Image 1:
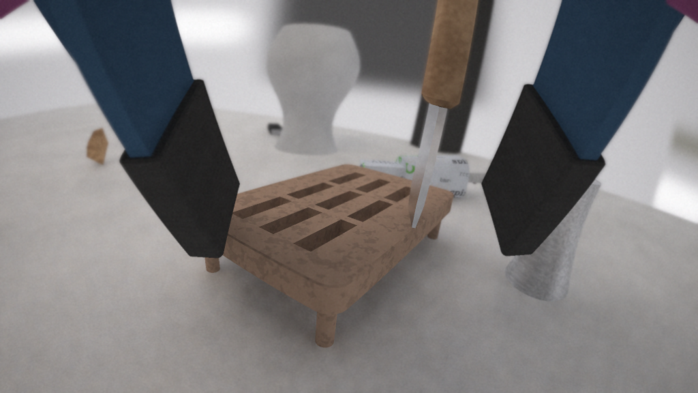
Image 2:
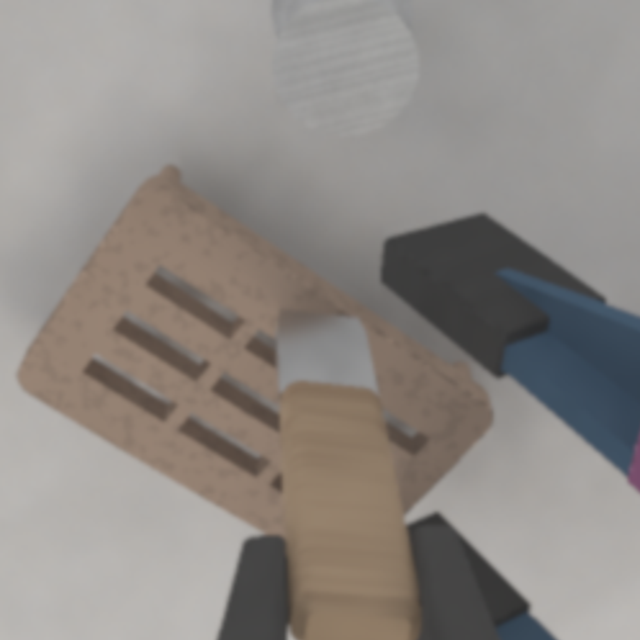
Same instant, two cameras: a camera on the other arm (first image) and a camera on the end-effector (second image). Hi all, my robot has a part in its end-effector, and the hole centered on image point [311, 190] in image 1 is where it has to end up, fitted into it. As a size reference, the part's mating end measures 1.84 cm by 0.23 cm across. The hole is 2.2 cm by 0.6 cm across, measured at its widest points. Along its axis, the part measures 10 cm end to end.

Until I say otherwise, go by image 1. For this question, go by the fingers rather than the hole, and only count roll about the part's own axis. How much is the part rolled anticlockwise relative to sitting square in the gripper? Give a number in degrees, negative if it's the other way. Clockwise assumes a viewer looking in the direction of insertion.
-12
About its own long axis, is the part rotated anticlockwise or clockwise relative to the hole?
anticlockwise
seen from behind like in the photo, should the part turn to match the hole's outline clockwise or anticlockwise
clockwise
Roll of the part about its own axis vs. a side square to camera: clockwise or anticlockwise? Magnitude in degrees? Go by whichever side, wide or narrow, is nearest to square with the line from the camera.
anticlockwise, 11 degrees
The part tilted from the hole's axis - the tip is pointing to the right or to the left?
left
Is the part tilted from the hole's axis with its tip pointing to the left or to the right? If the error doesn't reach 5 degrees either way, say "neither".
neither
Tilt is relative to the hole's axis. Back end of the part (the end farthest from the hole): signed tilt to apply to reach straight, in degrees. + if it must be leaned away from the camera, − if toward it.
3°
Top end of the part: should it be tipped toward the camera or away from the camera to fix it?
away
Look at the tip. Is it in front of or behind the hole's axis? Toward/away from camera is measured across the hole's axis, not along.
in front
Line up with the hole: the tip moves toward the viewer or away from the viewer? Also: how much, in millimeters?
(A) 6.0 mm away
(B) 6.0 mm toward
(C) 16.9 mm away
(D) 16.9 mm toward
C
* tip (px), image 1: (411, 216)
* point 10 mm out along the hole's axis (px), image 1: (313, 164)
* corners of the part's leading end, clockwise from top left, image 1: (407, 206), (411, 206), (415, 228), (411, 227)
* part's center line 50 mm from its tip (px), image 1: (445, 63)
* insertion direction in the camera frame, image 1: [-0.10, 0.94, 0.34]
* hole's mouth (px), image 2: (224, 445)
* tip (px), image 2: (318, 315)
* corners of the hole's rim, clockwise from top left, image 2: (191, 412), (271, 461), (256, 478), (176, 430)
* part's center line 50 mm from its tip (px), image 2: (333, 438)
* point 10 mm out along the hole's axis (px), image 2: (221, 471)
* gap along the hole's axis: 1.0 mm
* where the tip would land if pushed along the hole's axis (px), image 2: (318, 313)
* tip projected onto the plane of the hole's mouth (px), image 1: (410, 219)
